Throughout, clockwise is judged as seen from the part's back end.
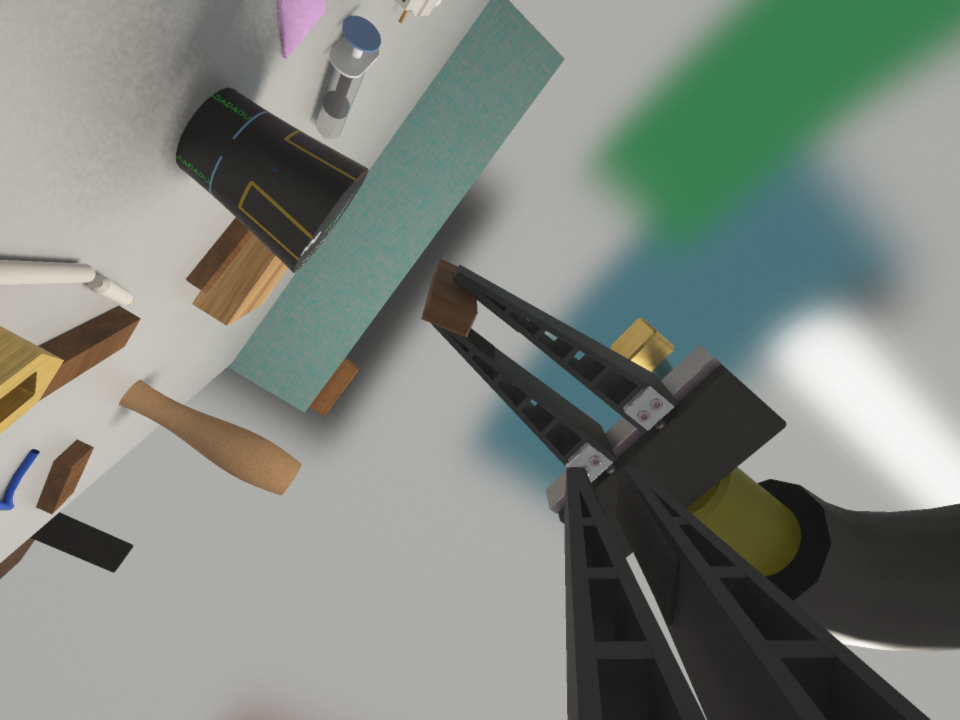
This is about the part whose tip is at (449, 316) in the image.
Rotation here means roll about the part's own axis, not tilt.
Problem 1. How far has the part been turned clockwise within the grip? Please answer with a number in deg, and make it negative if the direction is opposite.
16

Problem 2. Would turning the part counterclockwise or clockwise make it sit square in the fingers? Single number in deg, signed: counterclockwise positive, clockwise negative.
16

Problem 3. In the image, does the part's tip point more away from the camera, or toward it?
toward
